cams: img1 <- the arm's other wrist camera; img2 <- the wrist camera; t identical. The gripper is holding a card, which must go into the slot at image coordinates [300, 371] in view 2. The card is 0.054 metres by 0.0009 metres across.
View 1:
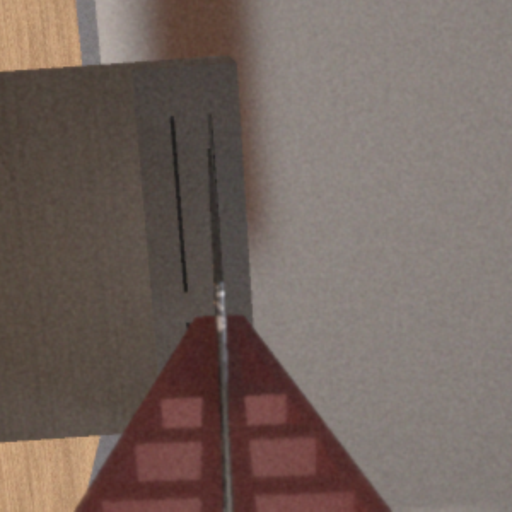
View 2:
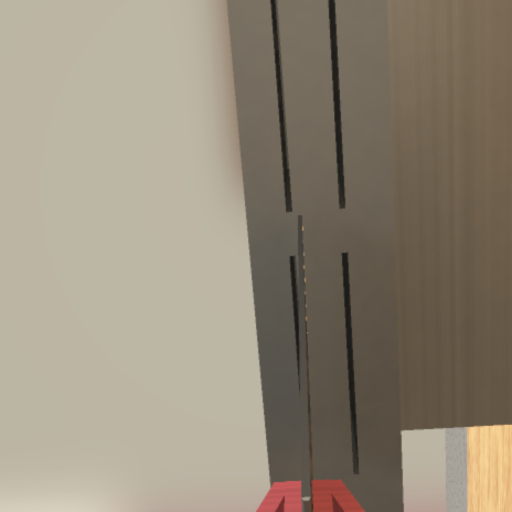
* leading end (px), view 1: [213, 237]
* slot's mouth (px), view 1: [215, 203]
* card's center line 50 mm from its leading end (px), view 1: [218, 326]
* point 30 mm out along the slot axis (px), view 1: [219, 242]
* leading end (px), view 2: [305, 334]
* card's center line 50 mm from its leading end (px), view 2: [309, 489]
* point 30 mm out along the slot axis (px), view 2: [302, 456]
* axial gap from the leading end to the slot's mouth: 0.16 cm
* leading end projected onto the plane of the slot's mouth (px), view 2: [305, 331]
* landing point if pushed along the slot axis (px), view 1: [212, 235]

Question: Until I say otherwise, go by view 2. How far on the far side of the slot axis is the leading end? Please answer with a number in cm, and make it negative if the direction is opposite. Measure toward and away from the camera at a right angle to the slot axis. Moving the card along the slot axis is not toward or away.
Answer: -0.97

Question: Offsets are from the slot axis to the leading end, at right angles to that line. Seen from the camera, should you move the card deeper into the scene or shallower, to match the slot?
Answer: Deeper

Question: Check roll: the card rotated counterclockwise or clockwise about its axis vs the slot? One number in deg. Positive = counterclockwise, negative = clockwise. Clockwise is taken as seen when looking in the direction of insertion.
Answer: -1

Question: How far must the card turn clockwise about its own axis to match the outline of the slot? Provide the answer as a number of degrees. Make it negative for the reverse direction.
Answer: -1

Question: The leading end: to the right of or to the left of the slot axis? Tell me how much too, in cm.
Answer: right, 0.11 cm

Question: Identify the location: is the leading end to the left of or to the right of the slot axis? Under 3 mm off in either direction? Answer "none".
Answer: none
